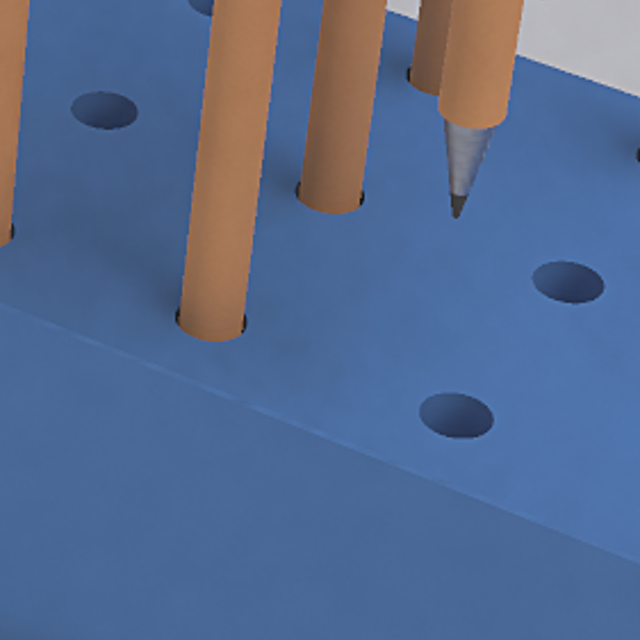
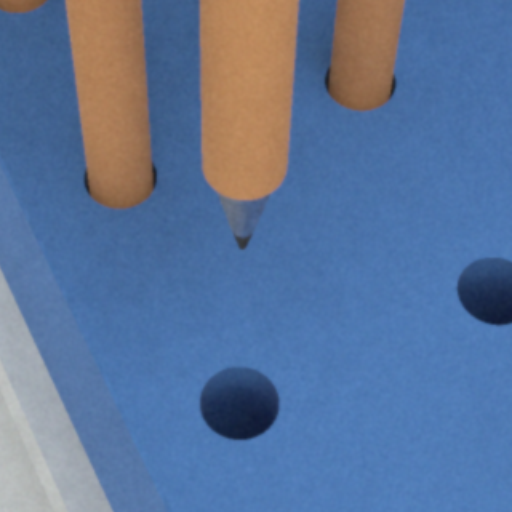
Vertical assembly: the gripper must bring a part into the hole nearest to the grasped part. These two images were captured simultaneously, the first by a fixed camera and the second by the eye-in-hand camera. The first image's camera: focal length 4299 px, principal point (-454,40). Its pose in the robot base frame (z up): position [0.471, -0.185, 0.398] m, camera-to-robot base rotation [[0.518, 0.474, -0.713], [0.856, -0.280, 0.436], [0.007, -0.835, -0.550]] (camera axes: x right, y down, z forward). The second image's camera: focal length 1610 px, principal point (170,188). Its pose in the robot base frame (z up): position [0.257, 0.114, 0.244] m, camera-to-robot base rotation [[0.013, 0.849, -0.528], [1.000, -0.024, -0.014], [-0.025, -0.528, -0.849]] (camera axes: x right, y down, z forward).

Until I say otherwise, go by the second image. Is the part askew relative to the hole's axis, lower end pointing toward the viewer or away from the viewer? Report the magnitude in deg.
0°
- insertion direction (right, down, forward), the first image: [-0.01, 0.84, 0.55]
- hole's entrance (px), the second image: (239,403)
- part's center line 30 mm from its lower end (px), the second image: (247,65)
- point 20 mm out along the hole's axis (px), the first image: (477,280)
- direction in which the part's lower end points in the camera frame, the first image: [-0.01, 0.84, 0.55]

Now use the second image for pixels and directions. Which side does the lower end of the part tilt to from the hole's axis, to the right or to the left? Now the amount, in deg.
0°

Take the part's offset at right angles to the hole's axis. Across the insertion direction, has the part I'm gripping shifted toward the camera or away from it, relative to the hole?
It has shifted away from the camera.

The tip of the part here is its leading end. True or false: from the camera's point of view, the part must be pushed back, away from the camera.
False
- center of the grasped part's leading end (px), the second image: (242,246)
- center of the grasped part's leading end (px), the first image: (455,216)
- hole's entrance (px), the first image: (456,415)
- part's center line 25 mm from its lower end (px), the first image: (483,36)
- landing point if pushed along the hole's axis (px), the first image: (429,392)
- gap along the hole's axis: 0.0260 m
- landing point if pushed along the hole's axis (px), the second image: (239,361)
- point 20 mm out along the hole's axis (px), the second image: (241,320)
